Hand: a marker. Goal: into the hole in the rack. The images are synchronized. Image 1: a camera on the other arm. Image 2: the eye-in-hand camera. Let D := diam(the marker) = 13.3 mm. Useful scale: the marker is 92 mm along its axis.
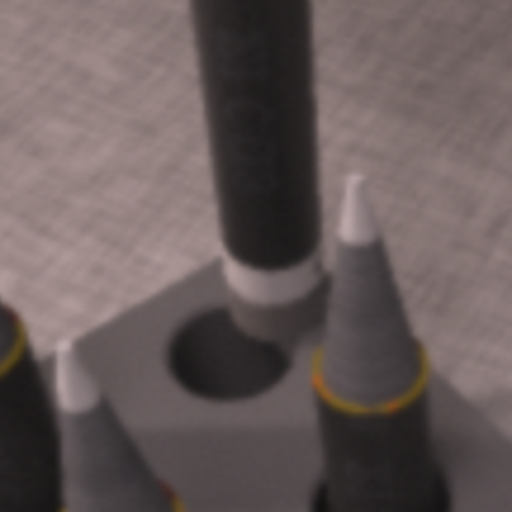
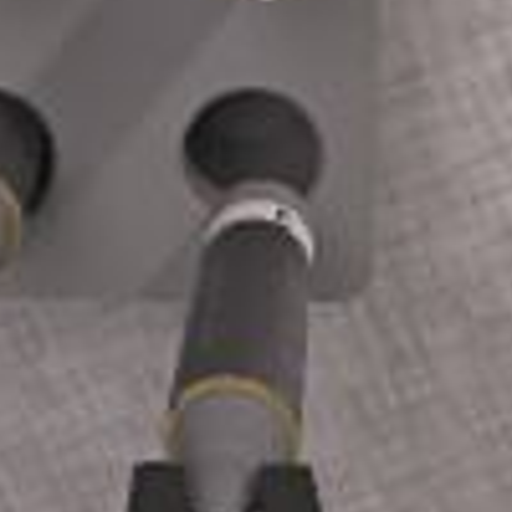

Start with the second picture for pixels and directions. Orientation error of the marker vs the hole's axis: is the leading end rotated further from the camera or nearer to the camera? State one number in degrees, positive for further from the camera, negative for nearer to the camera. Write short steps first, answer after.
Leading end at (261, 229)
50 mm back along its center line: (238, 385)
If it were straight, that would be at (277, 388)
The difference has a component of 5.1 px nearer to the camera
At about 9.22 px/mm, that's 5.1 / 9.22 = 0.6 mm
Its back end leans asin(0.6 / 50) = 1° that way, so its leading end points further from the camera
Answer: 1

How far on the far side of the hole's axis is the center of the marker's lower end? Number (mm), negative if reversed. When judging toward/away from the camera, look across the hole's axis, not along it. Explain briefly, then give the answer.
The second picture: leading end at (261, 229), hole at (250, 158)
The first picture: leading end at (278, 308), hole at (232, 348)
Let g be the gap along the axis, d the offset away from the second picture's camera, and s the offset to the right in the second picture
s ≈ 0.5 mm
In the second picture it looks 8.8 mm out along the axis: 0.29 g + 0.96 d = 8.8
In the first picture it looks 4.3 mm out along the axis: 0.67 g + 0.4 d + 0.63 s = 4.3
Solving: g = 0.6 mm, d = 9.0 mm
Answer: 9.0

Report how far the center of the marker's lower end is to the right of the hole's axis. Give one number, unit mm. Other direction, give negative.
0.5

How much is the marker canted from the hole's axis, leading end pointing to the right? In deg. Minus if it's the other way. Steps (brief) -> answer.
Leading end at (261, 229)
50 mm back along its center line: (238, 385)
If it were straight, that would be at (277, 388)
The difference has a component of 38.6 px to the left
At about 9.85 px/mm, that's 38.6 / 9.85 = 3.9 mm
Its back end leans asin(3.9 / 50) = 4° that way, so its leading end points to the right
Answer: 4
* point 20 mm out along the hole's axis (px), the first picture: (211, 243)
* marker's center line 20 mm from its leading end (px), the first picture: (269, 208)
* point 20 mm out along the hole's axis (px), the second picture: (255, 209)
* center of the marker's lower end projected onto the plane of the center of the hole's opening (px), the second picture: (261, 227)
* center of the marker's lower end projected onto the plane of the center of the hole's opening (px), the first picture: (279, 311)
